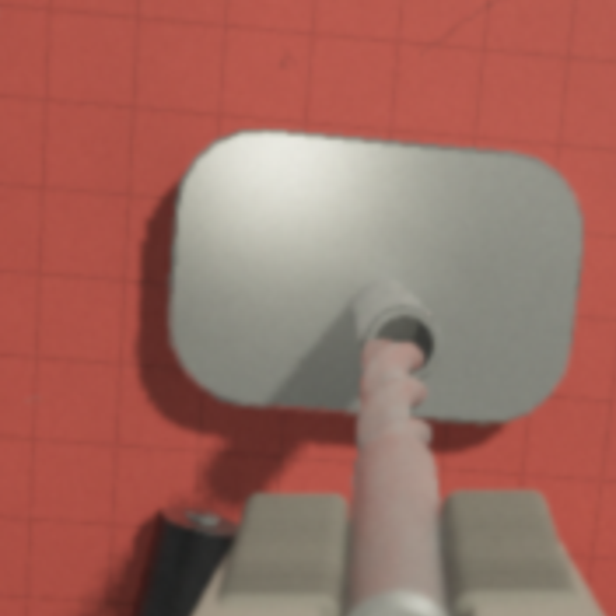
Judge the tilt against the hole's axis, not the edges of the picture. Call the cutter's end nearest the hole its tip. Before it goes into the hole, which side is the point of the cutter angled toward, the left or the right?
It's angled toward the right.
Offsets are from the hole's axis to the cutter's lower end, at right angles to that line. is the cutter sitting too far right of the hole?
no
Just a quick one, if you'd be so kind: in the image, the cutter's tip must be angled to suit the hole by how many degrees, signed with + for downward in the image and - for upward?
+3°
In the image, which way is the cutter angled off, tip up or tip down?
Tip up
